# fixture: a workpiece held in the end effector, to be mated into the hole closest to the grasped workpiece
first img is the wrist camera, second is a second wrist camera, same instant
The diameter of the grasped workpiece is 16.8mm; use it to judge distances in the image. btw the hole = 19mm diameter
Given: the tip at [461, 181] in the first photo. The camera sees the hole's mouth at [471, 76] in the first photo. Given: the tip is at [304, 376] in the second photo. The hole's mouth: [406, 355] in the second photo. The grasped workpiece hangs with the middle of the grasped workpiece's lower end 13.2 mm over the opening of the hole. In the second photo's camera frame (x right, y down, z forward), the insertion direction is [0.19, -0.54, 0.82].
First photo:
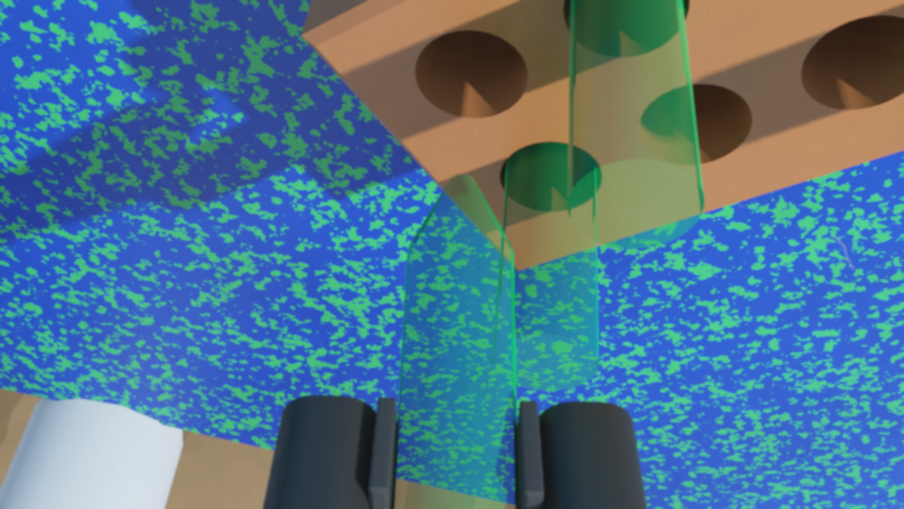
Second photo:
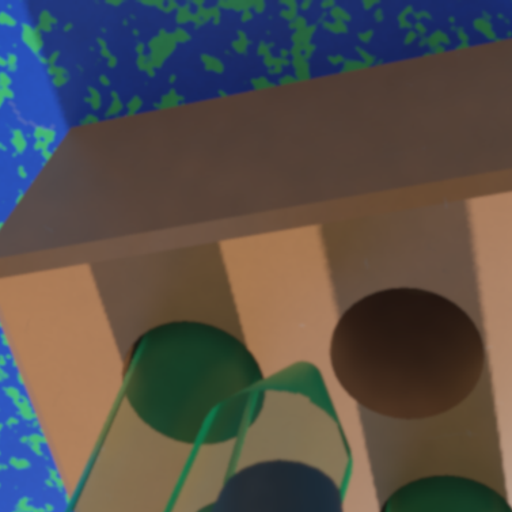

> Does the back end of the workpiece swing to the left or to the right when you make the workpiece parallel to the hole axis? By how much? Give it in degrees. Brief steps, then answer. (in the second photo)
Tip at [304, 376]
10 mm back along its center line: [285, 426]
If it were straight, that would be at [292, 424]
The difference has a component of 6.3 px to the left
At about 9.14 px/mm, that's 6.3 / 9.14 = 0.7 mm
Its back end leans asin(0.7 / 10) = 4° that way, so its tip points to the right
Answer: right, 4 degrees
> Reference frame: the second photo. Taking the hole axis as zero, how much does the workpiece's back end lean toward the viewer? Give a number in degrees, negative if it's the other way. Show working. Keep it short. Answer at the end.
If it were straight, the workpiece would be seen about 33° from end-on
It's seen about 36° from end-on
Its back end leans 36 - 33 = 3° away from the viewer, so its tip points toward the viewer
Answer: -3
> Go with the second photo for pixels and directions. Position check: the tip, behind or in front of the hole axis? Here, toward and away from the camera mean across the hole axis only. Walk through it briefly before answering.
The second photo: tip at [304, 376], hole at [406, 355]
The first photo: tip at [461, 181], hole at [471, 76]
Let g be the gap along the axis, d the offset away from the second photo's camera, and s the offset to the right in the second photo
s ≈ -11.3 mm
In the second photo it looks 4.0 mm out along the axis: 0.52 g + 0.85 d + 0.05 s = 4.0
In the first photo it looks 17.4 mm out along the axis: 0.65 g - 0.2 d - 0.73 s = 17.4
Solving: g = 13.2 mm, d = -2.7 mm
Answer: in front
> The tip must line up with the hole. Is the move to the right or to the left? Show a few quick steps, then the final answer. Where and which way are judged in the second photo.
Tip at [304, 376], hole at [406, 355]
Gap along the axis ≈ 13.2 mm
Pushed straight in, it lands at [318, 319]
Its miss has a component of 92.6 px to the left
Scale that way ≈ 8.17 px/mm
Offset = 92.6 / 8.17 = 11.3 mm
Answer: right
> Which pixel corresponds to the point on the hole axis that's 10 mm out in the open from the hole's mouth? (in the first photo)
[466, 117]
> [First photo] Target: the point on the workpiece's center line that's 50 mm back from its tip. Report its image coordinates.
[456, 465]
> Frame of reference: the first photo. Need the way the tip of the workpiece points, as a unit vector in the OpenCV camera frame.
[0.02, -0.82, 0.57]
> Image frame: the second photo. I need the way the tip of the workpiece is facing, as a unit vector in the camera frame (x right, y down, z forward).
[0.26, -0.56, 0.78]
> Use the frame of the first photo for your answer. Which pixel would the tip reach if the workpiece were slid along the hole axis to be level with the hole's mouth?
[467, 127]
